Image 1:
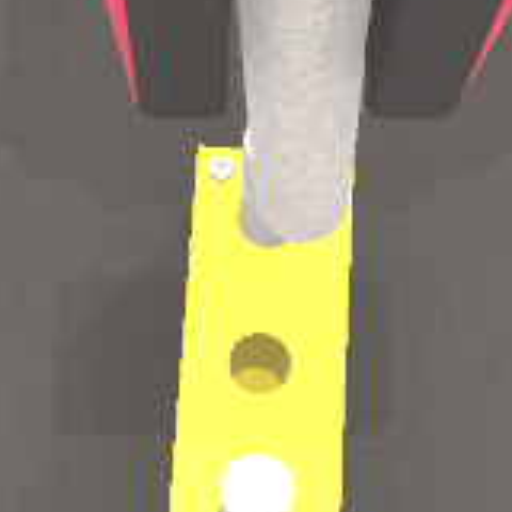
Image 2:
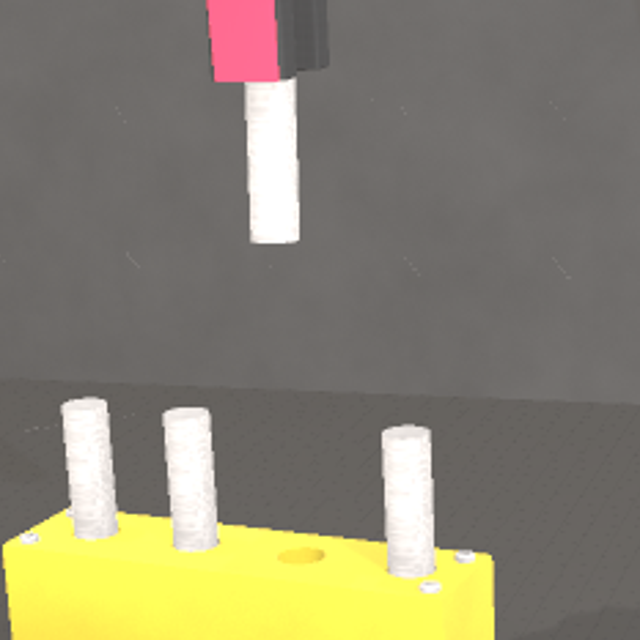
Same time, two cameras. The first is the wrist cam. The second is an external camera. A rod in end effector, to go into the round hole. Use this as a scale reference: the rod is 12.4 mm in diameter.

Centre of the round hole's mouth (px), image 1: [259, 363]
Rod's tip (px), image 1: [302, 199]
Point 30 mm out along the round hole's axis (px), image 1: [265, 320]
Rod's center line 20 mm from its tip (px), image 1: [302, 130]
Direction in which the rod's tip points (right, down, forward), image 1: [0.07, 0.25, 0.97]
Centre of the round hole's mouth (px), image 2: [301, 555]
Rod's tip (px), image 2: [275, 240]
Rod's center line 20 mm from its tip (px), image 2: [272, 161]
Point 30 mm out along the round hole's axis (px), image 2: [294, 449]
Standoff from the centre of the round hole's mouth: 87 mm
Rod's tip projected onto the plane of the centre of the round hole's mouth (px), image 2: [295, 558]
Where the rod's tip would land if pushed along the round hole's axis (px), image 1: [271, 367]

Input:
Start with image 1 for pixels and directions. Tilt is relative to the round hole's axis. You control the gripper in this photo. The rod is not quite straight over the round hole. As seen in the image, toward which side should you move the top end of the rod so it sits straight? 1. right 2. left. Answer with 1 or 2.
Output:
1

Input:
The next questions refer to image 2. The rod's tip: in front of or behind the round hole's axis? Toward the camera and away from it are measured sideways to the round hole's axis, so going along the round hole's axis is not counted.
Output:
In front

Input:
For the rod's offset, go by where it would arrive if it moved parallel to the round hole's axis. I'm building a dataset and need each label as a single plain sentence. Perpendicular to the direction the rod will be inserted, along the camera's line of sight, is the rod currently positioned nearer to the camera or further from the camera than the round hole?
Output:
It is positioned nearer to the camera.
